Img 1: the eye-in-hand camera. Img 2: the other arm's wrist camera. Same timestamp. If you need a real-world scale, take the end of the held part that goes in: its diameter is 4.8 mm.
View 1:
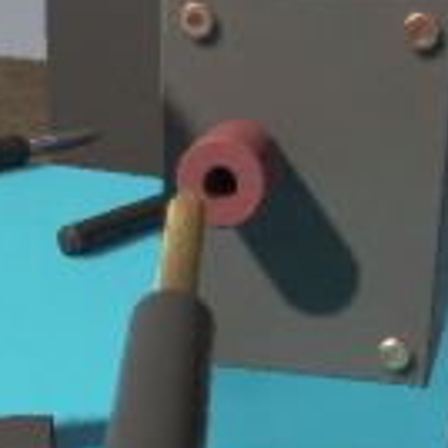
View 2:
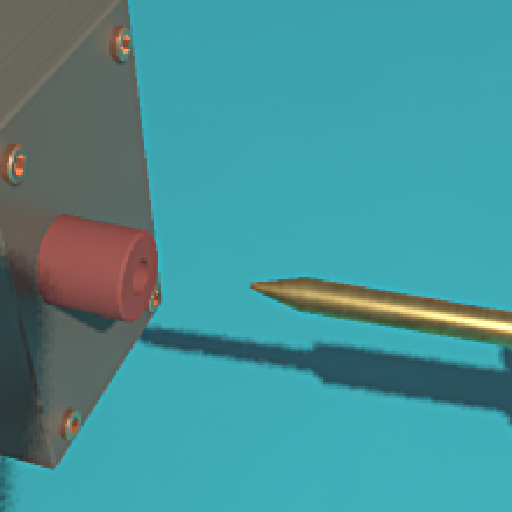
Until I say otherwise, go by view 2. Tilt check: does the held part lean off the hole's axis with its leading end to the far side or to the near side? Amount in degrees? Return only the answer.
14° to the near side
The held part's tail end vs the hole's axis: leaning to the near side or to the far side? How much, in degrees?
14° to the far side
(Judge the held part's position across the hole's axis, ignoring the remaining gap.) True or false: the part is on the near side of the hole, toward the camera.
True
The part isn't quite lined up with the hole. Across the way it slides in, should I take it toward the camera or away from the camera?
away
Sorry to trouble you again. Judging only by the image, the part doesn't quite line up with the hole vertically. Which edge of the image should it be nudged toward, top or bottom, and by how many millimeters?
Bottom, 2 mm
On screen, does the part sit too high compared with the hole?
Yes
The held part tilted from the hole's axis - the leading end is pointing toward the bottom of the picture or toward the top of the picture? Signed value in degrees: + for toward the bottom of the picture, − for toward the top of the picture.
+3
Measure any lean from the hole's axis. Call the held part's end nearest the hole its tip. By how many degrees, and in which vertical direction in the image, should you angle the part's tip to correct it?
3° up
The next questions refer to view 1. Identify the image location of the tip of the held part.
[189, 189]
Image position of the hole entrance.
[220, 184]
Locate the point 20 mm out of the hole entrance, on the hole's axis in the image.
[184, 218]
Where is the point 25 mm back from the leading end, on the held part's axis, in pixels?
[179, 267]
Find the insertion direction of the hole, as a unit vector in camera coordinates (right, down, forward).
[0.25, -0.41, 0.88]
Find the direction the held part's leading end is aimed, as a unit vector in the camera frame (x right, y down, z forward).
[0.05, -0.54, 0.84]
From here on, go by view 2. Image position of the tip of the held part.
[250, 285]
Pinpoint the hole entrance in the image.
[140, 277]
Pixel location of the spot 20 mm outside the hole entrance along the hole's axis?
[273, 306]
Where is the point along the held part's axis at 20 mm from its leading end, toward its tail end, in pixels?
[395, 310]
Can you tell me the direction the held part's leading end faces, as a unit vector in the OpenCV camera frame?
[-0.99, -0.17, 0.03]
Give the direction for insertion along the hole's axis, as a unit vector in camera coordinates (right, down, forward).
[-0.94, -0.23, 0.26]
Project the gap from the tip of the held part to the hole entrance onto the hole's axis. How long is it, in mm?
17 mm
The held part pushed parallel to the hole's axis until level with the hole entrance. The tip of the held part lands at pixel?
[137, 261]
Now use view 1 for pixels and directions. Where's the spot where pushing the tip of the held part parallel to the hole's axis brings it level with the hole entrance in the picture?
[219, 162]
